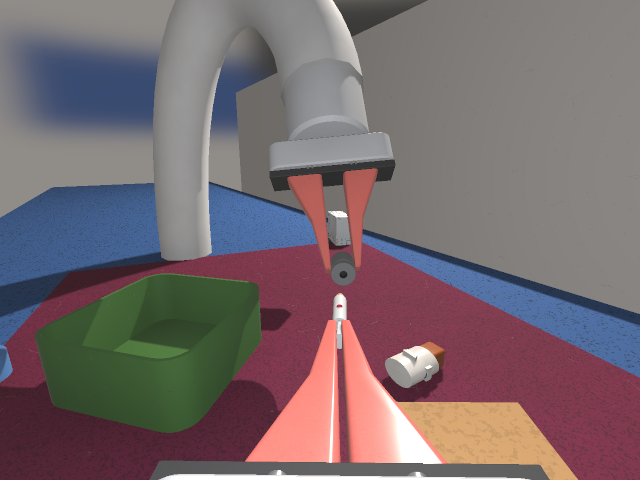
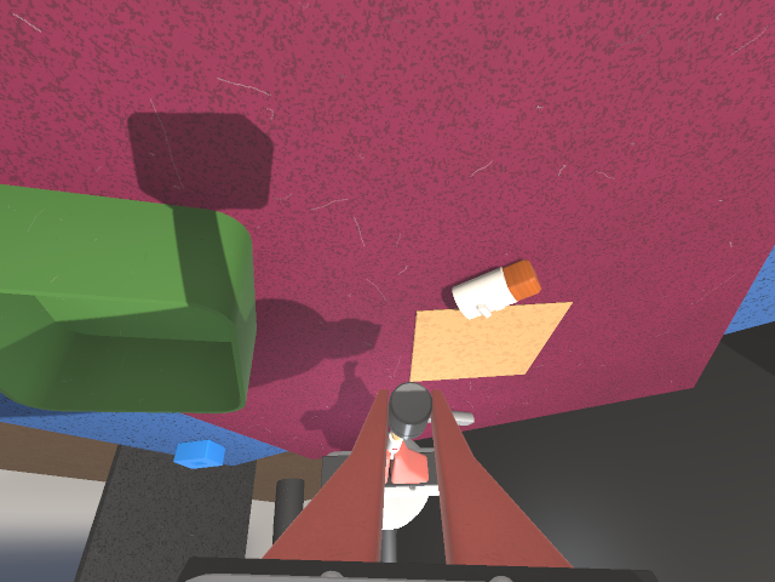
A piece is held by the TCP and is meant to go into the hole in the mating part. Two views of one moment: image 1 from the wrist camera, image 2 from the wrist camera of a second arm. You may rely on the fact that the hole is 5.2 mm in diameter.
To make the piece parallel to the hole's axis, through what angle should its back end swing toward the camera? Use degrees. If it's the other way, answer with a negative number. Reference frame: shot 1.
0.6

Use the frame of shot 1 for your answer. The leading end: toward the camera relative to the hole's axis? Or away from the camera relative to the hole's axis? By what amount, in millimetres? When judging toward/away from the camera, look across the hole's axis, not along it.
Away, 0.8 mm

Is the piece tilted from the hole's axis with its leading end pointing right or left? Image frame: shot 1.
Right

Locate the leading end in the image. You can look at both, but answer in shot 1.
(339, 296)

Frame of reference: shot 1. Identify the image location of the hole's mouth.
(343, 274)

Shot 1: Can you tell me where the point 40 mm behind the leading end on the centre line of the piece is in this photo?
(339, 337)

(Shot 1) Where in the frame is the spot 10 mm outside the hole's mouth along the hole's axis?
(343, 280)

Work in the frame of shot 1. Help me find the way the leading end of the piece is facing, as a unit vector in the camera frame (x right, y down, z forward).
[0.07, -0.32, 0.95]

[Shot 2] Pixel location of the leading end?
(397, 434)

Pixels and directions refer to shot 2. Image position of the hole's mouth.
(407, 419)

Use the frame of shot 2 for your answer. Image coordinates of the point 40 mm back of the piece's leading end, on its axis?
(391, 450)

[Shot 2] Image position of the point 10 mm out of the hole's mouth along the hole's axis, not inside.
(405, 425)

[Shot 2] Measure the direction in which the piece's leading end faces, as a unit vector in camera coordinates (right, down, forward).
[0.06, -0.54, -0.84]

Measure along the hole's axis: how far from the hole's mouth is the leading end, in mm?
29.3 mm

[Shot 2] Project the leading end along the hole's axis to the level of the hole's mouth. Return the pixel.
(400, 417)

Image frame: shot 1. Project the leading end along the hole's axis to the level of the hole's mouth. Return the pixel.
(338, 276)

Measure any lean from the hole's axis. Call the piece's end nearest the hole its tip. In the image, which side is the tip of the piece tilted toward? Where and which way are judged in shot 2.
Right

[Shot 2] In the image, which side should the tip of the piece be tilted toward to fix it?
Left
